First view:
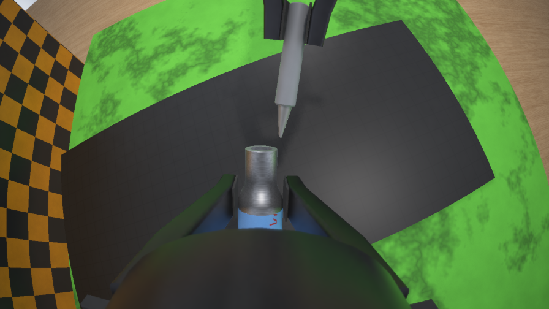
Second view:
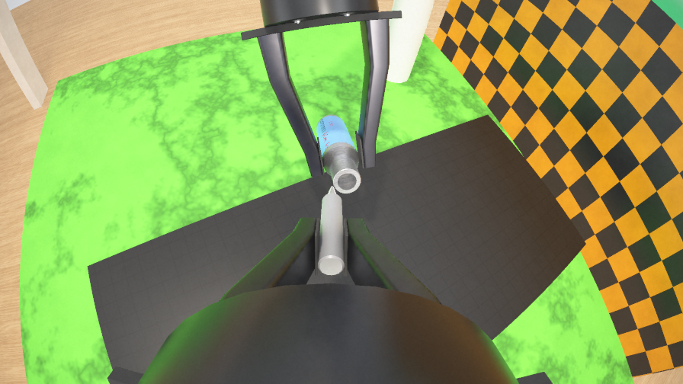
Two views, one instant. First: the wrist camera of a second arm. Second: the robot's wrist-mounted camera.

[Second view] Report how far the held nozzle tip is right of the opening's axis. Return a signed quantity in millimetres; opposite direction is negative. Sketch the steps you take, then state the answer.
Leading end at (332, 187), opening at (347, 181)
Gap along the axis ≈ 8.0 mm
Pushed straight in, it lands at (331, 181)
Its miss has a component of 15.6 px left
Scale that way ≈ 1.35 px/mm
Offset = 15.6 / 1.35 = 11.6 mm
Answer: -11.6
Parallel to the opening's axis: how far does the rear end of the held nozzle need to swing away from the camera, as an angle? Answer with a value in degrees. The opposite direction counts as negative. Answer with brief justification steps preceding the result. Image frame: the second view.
If it were straight, the held nozzle would be seen about 30° from end-on
It's seen about 27° from end-on
Its rear end leans 30 - 27 = 3° closer to the camera, so its leading end points farther from the camera
Answer: 3
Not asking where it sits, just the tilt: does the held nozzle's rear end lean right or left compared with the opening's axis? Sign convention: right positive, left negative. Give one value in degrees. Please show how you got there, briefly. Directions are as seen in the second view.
Leading end at (332, 187)
50 mm back along its center line: (331, 226)
If it were straight, that would be at (341, 228)
The difference has a component of 8.5 px left
At about 1.71 px/mm, that's 8.5 / 1.71 = 5.0 mm
Its rear end leans asin(5.0 / 50) = 6° that way, so its leading end points right
Answer: -6
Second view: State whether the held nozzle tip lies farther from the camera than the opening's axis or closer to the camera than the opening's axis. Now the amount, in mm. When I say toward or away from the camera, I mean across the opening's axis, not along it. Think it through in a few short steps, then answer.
The second view: leading end at (332, 187), opening at (347, 181)
The first view: leading end at (280, 137), opening at (261, 148)
Let g be the gap along the axis, d the offset away from the second view's camera, and s the offset to the right in the second view
s ≈ -11.6 mm
In the second view it looks 0.7 mm out along the axis: 0.5 g + 0.87 d + 0.04 s = 0.7
In the first view it looks 7.4 mm out along the axis: 0.98 g + 0.19 d - 0.02 s = 7.4
Solving: g = 7.9 mm, d = -3.2 mm
Answer: closer, 3.2 mm
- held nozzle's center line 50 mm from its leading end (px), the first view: (291, 59)
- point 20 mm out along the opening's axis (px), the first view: (262, 117)
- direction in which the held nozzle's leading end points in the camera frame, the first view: [-0.14, 0.95, 0.27]
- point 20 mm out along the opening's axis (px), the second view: (351, 195)
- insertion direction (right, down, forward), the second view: [-0.13, -0.50, 0.85]
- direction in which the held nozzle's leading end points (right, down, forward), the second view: [-0.02, -0.47, 0.88]
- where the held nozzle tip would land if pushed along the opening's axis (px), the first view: (279, 149)
